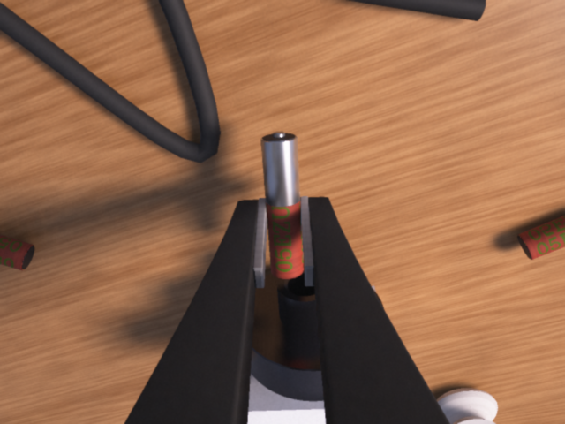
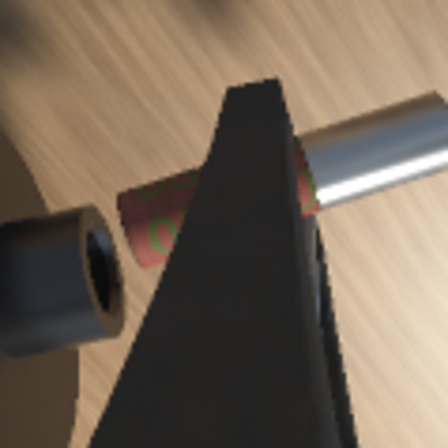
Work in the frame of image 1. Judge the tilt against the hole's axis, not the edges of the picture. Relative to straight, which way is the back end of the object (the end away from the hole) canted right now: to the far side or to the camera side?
Far side

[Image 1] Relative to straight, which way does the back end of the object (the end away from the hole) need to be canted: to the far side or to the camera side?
Camera side

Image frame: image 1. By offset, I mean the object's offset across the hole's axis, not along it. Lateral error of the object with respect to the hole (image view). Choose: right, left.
Left
